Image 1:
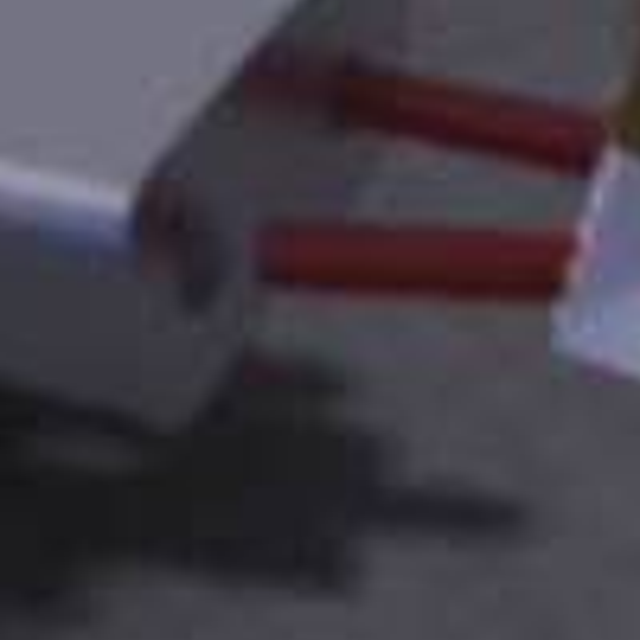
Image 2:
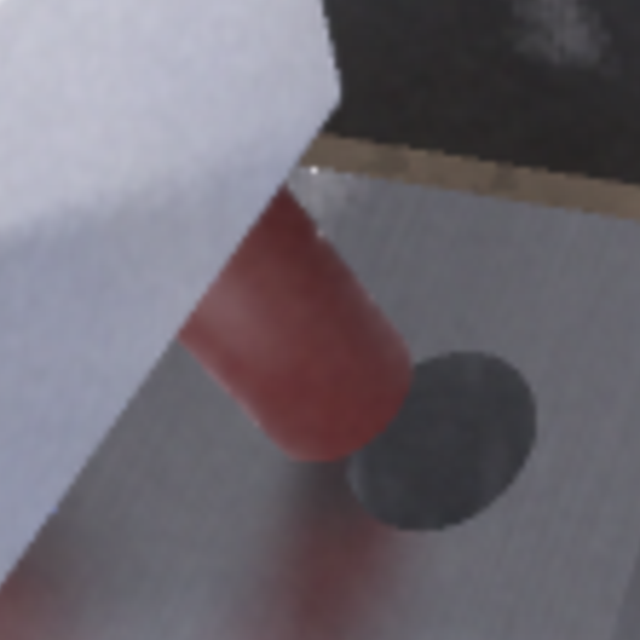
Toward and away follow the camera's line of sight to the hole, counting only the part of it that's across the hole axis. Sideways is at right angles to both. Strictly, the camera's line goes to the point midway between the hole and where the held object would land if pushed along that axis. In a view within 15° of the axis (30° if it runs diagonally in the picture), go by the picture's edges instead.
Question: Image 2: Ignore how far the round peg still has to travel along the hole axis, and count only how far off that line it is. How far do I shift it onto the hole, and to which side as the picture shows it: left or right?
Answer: 4 mm to the right

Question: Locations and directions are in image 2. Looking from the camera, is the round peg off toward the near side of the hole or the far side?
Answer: Far side

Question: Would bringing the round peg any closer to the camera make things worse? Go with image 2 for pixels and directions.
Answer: No

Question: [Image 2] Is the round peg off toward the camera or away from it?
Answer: away

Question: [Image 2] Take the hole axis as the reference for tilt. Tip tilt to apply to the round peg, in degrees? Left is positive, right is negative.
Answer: +11°

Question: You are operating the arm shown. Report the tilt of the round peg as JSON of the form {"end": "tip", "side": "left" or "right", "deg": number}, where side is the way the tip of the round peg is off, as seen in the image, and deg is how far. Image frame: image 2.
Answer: {"end": "tip", "side": "right", "deg": 11}
